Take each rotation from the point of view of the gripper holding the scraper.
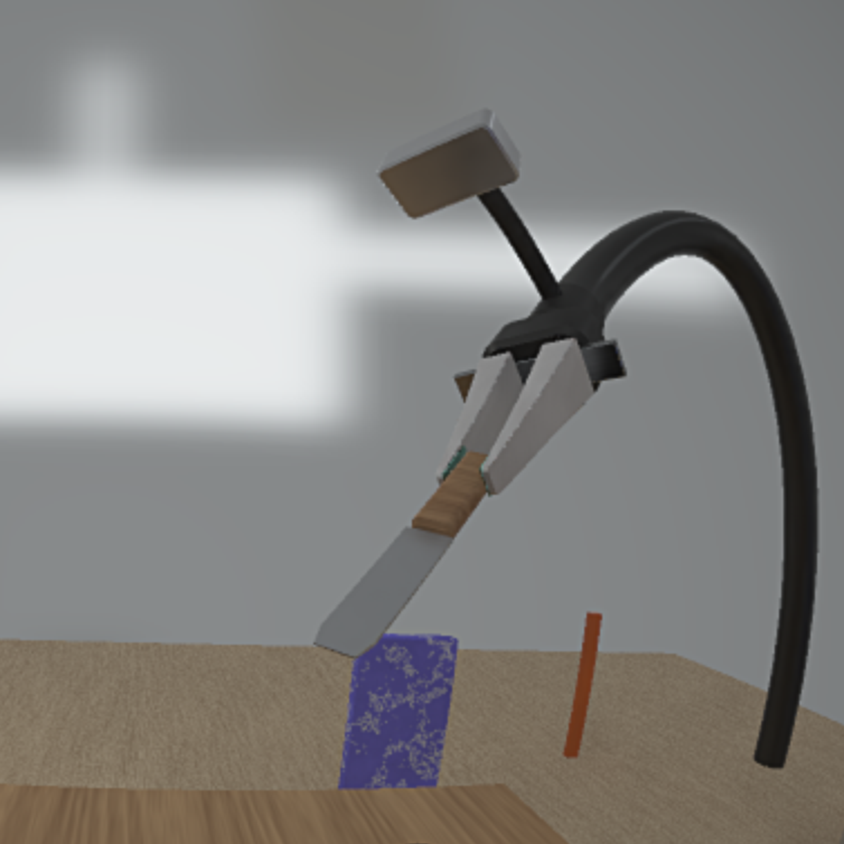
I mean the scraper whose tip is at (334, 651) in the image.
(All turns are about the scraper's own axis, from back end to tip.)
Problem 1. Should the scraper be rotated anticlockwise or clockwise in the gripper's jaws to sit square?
clockwise
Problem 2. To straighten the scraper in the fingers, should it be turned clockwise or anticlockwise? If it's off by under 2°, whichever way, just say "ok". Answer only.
clockwise
